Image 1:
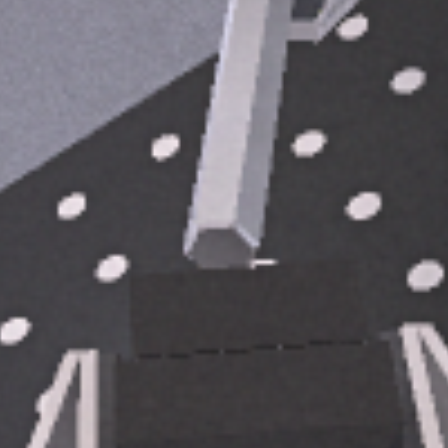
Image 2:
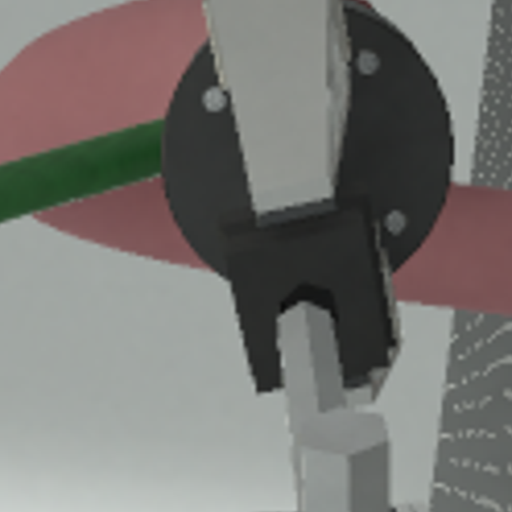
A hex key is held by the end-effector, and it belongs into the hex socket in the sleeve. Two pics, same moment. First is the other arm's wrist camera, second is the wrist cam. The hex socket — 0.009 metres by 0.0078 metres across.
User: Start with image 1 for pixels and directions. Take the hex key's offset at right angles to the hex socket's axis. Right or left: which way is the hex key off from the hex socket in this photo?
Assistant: It's off to the left.
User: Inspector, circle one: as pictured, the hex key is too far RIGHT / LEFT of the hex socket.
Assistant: Left
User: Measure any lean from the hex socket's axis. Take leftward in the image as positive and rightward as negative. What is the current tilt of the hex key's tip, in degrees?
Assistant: 9°
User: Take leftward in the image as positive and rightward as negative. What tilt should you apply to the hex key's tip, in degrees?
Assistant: -9°
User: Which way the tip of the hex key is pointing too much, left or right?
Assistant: It points too much to the left.
